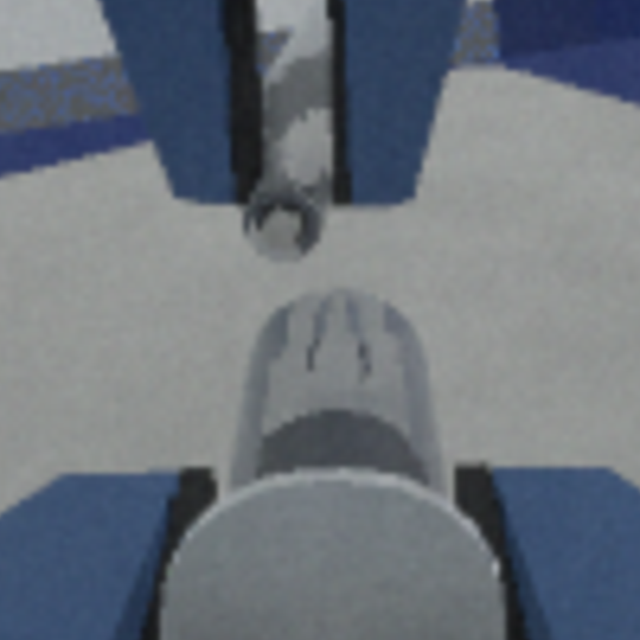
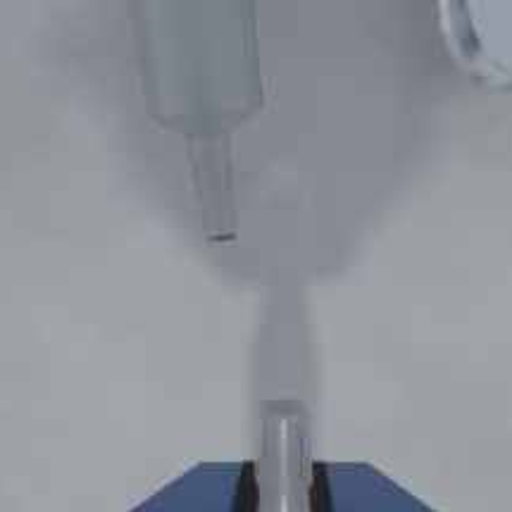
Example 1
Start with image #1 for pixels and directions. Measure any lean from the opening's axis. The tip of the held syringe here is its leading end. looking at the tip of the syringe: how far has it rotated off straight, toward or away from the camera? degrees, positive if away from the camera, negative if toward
+4°
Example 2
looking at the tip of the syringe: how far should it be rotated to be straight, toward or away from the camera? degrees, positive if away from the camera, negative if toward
-4°
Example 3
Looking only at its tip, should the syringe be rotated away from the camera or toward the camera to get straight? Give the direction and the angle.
Toward the camera, 4°
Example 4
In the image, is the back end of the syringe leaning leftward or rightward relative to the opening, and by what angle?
Rightward, 4°
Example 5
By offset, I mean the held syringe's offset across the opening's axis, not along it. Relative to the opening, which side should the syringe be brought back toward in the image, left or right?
Left
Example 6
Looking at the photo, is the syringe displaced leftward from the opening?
No
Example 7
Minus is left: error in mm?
8.8 mm
